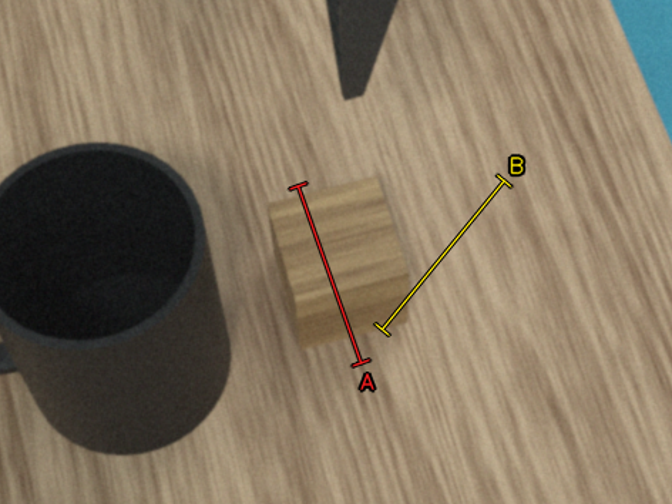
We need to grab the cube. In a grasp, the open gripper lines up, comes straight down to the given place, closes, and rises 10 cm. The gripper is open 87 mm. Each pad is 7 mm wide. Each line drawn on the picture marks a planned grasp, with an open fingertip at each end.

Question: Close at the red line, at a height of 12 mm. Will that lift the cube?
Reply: Yes.
